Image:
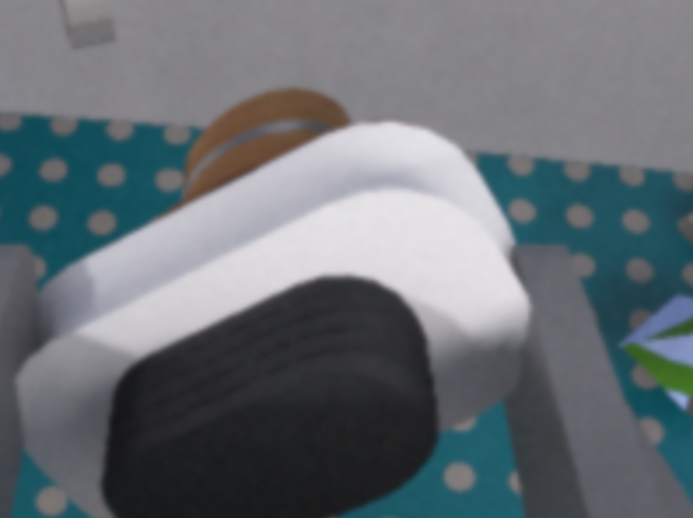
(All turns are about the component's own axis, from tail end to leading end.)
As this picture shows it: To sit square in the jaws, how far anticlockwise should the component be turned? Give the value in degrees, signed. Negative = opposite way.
-31

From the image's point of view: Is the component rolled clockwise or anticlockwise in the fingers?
Anticlockwise

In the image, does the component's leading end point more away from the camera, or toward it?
Away
